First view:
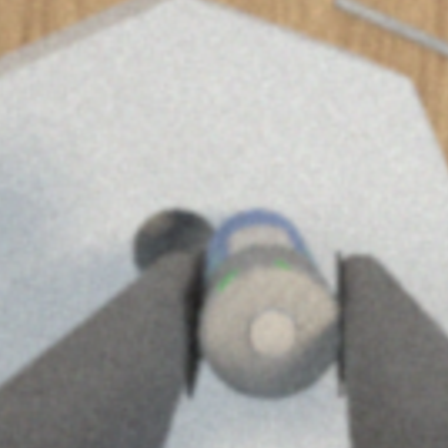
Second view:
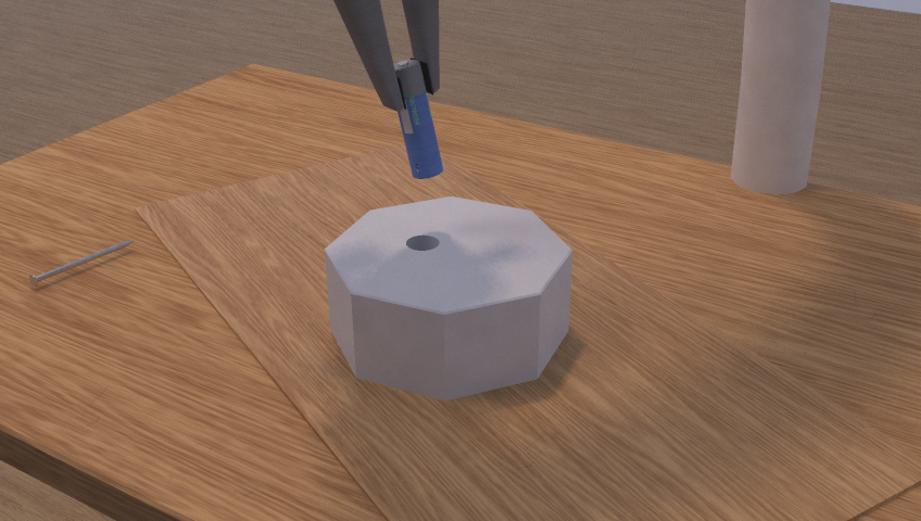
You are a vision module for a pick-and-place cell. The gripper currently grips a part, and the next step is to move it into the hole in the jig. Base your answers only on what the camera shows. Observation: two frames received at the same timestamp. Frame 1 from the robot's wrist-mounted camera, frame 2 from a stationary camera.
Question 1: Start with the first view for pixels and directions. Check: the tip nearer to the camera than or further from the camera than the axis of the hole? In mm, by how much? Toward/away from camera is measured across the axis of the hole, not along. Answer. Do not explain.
nearer, 5.5 mm
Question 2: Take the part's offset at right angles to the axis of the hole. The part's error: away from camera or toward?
Toward the camera.
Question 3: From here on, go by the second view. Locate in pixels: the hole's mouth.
(422, 242)
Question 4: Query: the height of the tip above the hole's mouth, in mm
37.2 mm
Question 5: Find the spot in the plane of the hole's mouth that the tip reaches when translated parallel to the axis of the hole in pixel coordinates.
(429, 230)
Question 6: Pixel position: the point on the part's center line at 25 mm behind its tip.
(418, 132)
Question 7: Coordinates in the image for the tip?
(428, 173)
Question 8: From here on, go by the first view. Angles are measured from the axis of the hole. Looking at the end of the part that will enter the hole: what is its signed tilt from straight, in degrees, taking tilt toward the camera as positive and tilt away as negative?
-10.7°
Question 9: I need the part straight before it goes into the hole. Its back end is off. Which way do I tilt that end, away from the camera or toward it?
Away from the camera.
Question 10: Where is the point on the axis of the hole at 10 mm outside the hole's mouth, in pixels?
(179, 262)
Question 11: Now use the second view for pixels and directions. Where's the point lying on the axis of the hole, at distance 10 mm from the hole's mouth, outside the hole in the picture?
(422, 227)
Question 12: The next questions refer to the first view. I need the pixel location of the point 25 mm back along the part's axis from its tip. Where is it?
(262, 277)
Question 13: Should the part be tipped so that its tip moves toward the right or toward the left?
Its tip should move toward the left.
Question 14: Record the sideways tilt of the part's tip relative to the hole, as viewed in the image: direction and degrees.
Right, 3.6°
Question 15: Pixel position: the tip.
(257, 254)
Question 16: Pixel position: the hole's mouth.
(176, 249)
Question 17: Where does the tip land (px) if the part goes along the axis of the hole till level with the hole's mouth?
(233, 205)
